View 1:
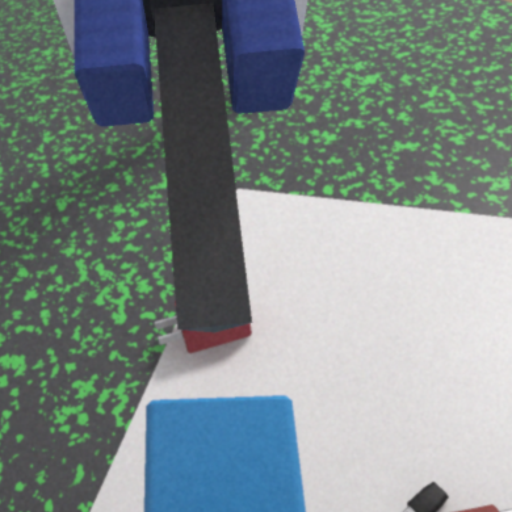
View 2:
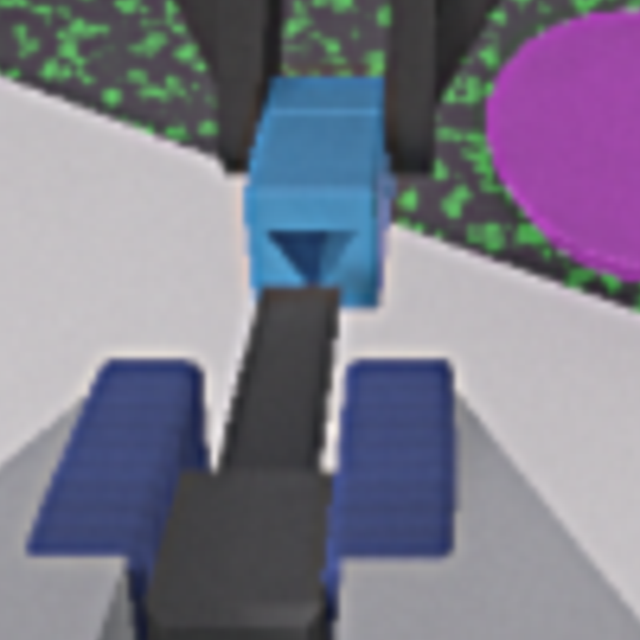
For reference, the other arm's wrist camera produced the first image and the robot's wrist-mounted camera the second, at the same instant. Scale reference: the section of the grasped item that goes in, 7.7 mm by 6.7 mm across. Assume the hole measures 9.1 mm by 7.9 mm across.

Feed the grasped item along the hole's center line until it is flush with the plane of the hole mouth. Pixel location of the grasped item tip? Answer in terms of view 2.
(312,253)
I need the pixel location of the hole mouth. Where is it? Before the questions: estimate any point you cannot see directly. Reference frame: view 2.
(312,253)
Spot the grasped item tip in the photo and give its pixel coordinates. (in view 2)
(303,306)
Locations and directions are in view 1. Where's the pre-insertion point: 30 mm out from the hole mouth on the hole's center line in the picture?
(206,165)
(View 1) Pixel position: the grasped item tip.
(215,328)
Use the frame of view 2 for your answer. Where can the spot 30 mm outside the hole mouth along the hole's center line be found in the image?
(276,461)
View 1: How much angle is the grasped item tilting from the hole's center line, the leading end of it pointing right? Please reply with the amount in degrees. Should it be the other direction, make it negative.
3
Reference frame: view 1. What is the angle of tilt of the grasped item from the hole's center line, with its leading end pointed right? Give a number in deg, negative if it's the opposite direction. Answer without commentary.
3
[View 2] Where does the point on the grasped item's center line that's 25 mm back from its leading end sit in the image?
(281,429)
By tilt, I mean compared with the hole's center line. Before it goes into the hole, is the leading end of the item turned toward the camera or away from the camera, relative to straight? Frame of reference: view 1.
away
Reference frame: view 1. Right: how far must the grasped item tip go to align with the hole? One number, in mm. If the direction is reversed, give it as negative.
0.0
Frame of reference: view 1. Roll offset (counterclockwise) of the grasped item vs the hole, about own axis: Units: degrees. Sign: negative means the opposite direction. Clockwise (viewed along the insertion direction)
0
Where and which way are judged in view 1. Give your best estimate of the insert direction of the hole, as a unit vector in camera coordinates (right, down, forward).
[0.02, 0.80, -0.60]
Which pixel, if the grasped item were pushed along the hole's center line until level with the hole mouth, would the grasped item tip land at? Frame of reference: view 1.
(219,415)
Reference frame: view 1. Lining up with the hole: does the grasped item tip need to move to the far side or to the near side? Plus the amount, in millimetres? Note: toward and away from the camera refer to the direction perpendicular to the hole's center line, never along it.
0.0 mm
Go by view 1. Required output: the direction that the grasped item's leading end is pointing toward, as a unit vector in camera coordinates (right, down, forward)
[0.08, 0.92, -0.38]
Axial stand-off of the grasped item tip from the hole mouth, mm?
8.6 mm
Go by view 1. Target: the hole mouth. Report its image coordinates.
(219,415)
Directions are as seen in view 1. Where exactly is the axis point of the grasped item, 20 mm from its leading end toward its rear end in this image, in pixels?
(198,155)
